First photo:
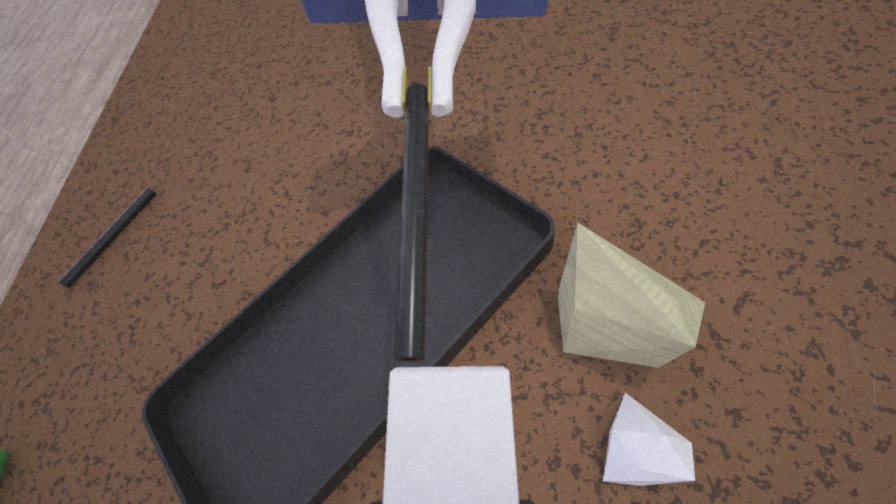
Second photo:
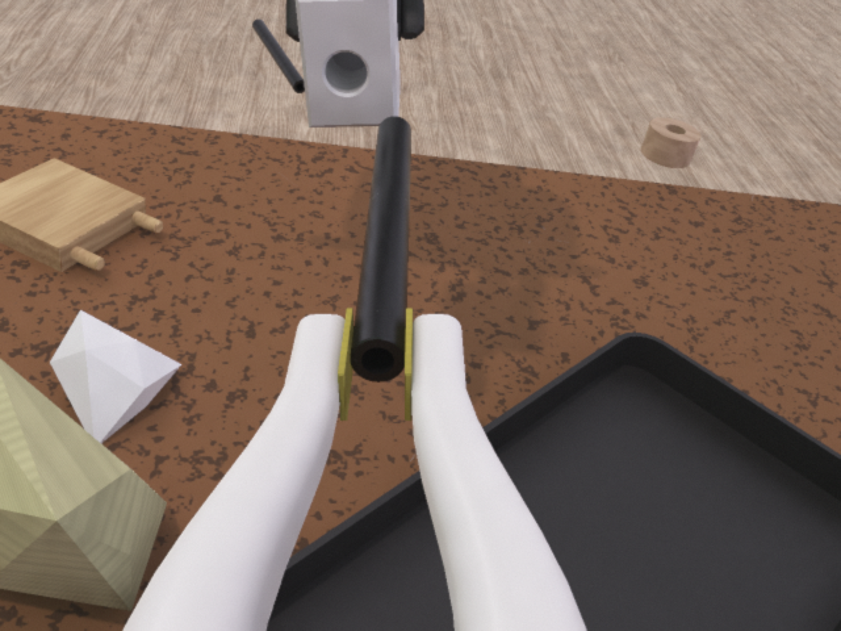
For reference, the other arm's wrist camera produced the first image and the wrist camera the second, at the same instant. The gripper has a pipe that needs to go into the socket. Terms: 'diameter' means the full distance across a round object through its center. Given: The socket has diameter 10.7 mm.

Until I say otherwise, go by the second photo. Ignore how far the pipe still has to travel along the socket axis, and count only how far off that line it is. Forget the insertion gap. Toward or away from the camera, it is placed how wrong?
Too far away from the camera
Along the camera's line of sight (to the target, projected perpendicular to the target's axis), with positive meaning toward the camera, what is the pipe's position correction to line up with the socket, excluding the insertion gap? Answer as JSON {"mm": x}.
{"mm": 10.4}
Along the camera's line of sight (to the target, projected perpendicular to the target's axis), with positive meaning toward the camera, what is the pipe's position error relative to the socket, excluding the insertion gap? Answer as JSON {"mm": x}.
{"mm": -10.4}
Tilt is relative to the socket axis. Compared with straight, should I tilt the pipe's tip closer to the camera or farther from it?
Closer to the camera.
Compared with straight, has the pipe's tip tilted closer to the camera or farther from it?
Farther from the camera.
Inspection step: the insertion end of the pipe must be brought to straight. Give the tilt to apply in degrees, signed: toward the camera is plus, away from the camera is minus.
2.2°
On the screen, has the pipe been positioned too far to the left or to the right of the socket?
It has been positioned too far to the right.
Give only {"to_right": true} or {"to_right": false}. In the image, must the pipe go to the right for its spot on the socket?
{"to_right": false}
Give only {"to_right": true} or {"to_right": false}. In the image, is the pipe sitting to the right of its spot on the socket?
{"to_right": true}
